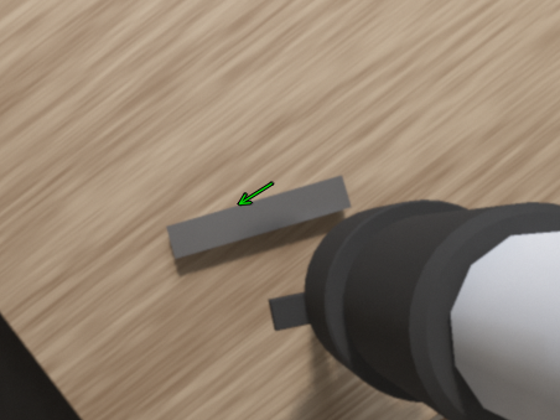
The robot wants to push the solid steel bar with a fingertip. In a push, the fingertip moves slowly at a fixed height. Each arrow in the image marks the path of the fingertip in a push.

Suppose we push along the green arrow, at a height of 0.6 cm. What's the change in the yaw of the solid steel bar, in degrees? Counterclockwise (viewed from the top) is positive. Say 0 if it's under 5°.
0
